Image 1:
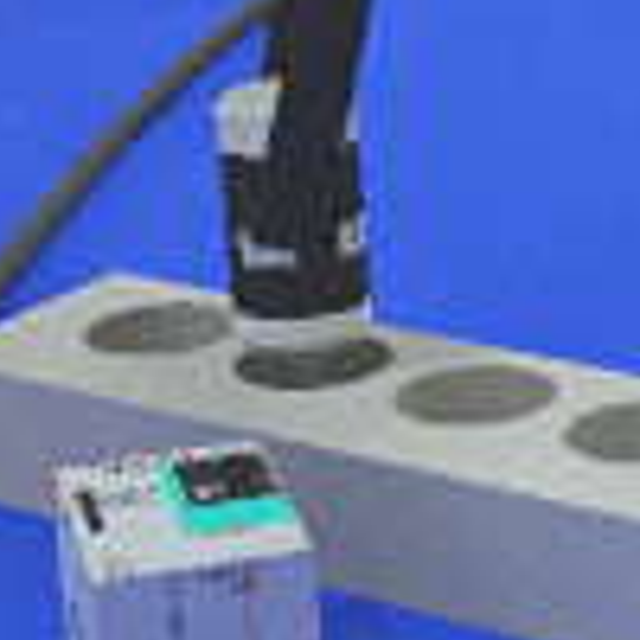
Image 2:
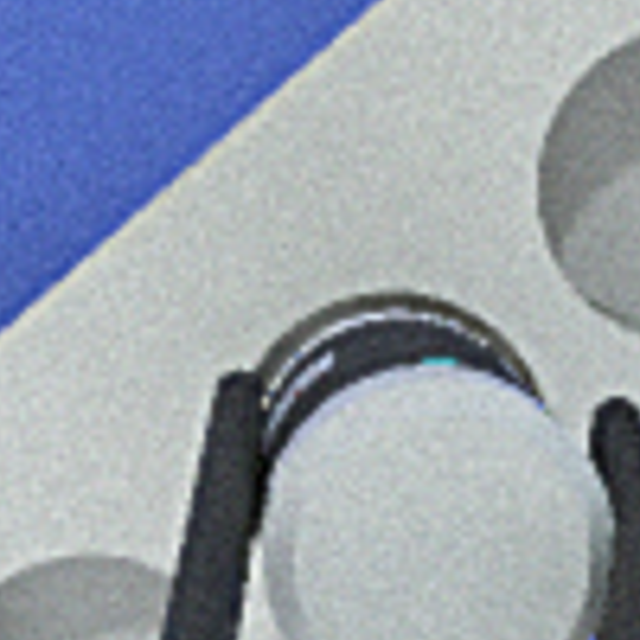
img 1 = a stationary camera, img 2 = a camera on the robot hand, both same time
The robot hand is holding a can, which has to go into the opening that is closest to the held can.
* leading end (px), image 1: [304, 337]
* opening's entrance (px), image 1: [313, 360]
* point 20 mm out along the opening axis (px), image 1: [303, 246]
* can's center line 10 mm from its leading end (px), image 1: [299, 279]
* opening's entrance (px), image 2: [391, 450]
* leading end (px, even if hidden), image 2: [393, 446]
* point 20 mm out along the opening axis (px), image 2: [393, 494]
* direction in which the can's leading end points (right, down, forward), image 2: [-0.07, -0.09, 0.99]
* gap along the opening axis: 4 mm
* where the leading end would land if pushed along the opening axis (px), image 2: [393, 437]
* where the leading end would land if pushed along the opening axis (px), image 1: [306, 361]
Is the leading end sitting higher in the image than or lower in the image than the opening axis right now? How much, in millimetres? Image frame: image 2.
higher, 1 mm
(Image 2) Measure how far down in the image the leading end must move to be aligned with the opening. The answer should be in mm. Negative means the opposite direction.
+1
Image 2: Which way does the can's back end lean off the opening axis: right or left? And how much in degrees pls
right, 4°
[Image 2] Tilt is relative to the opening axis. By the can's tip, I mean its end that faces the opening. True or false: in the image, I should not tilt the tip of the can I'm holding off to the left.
True
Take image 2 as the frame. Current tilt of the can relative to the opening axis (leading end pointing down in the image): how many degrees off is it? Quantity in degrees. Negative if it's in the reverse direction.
0
